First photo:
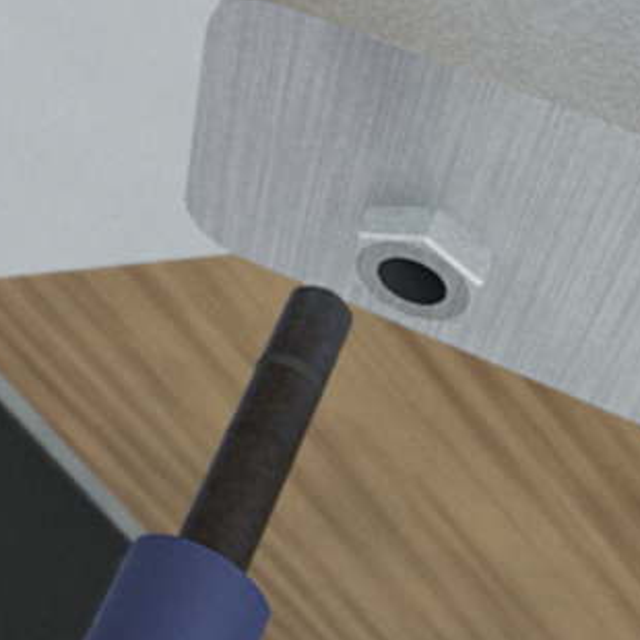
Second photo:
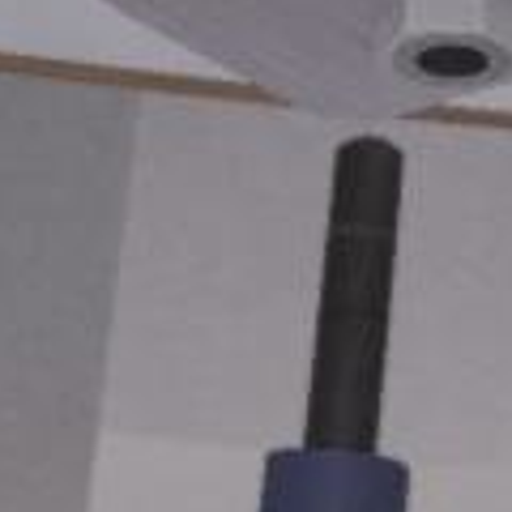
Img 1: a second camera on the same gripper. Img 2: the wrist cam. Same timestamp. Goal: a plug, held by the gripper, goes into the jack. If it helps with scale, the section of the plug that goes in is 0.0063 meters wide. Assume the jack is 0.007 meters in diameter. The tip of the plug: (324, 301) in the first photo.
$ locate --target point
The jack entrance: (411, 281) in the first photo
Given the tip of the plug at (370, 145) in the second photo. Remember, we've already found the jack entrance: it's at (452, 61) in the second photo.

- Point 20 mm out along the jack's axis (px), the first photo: (345, 455)
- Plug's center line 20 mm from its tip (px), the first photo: (244, 479)
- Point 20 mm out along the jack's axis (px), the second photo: (444, 265)
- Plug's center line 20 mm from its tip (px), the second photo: (349, 353)
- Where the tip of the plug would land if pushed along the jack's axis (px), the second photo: (375, 65)
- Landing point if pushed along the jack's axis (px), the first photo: (352, 236)
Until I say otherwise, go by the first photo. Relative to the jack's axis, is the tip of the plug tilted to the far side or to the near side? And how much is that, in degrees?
2° to the far side
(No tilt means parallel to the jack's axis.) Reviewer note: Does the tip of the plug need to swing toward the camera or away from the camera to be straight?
The tip needs to swing 2° toward the camera.
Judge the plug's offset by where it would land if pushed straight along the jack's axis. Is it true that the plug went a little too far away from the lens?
No
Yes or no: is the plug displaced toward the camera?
Yes
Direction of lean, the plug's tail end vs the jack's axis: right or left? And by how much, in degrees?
1° left
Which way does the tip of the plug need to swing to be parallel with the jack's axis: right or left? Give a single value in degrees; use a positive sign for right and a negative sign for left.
-1
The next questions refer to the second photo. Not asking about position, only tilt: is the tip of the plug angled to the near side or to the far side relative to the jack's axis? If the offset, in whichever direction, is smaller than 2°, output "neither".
neither
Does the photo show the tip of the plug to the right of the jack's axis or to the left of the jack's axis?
Left
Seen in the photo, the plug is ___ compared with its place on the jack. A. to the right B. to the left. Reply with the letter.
B
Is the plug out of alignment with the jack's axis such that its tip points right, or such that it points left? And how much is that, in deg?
2° right
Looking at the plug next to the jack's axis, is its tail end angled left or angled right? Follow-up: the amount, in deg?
2° left
